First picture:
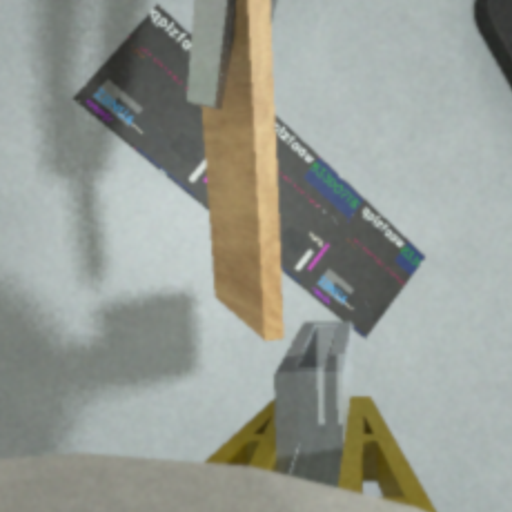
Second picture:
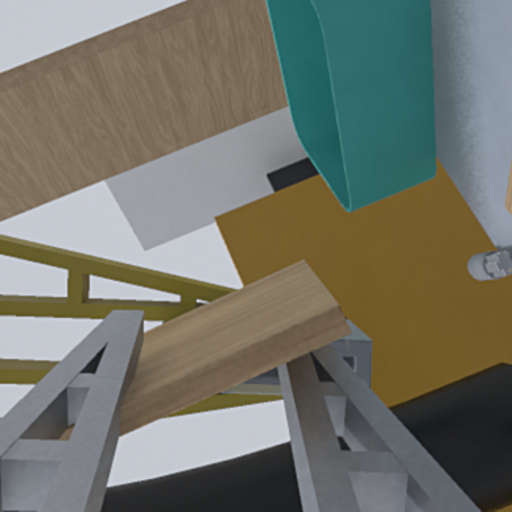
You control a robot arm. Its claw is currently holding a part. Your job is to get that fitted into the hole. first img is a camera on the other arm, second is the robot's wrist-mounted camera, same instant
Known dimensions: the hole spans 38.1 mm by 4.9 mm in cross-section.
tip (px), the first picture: [245, 316]
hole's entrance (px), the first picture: [319, 342]
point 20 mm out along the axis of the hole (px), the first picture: [317, 248]
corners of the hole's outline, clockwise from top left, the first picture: [316, 324], [336, 324], [323, 366], [297, 366]
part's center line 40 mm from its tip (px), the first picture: [233, 102]
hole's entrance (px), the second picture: [264, 365]
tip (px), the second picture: [224, 305]
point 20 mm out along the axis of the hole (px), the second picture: [272, 391]
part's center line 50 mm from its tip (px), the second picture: [204, 360]
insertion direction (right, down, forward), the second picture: [0.00, 0.01, 1.00]
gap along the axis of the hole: 7.5 mm
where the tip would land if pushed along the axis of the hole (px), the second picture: [223, 299]
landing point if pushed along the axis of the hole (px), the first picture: [246, 353]
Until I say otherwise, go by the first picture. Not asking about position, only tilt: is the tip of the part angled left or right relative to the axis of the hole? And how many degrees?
right, 1°
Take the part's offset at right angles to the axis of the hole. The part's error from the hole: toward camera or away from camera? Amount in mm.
Toward camera, 6.9 mm.
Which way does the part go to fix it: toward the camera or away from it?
Away from the camera, 6.9 mm.
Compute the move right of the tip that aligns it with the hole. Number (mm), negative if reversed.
14.9
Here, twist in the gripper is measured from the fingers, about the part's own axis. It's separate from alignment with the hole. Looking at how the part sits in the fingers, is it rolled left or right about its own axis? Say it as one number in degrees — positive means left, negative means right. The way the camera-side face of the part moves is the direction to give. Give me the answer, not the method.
-27
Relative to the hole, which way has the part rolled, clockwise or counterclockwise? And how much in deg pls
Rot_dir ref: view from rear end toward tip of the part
counterclockwise, 27°
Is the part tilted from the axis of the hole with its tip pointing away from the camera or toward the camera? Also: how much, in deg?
away, 4°
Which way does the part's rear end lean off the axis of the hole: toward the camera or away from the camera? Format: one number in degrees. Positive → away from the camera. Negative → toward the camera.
-4
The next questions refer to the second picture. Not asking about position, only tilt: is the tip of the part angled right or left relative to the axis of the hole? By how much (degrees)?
right, 4°
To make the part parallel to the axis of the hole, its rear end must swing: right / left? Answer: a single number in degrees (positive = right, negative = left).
4
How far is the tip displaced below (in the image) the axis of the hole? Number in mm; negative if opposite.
-14.0
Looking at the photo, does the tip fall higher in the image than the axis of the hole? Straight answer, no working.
yes
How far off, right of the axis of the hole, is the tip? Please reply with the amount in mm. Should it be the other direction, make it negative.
-8.6
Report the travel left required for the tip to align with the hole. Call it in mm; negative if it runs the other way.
-8.6
